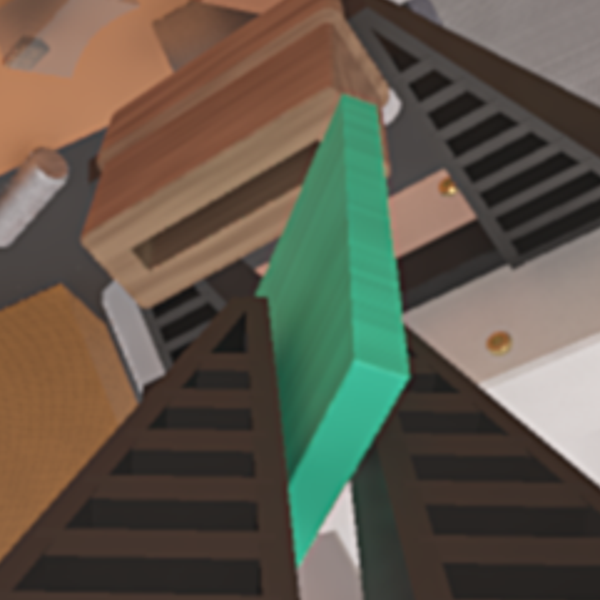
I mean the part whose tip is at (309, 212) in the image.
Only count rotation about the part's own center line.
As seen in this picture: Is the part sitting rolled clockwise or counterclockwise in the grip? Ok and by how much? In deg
17 deg clockwise
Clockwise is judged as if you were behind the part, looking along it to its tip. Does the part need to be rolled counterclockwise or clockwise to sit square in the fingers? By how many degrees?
17 deg counterclockwise
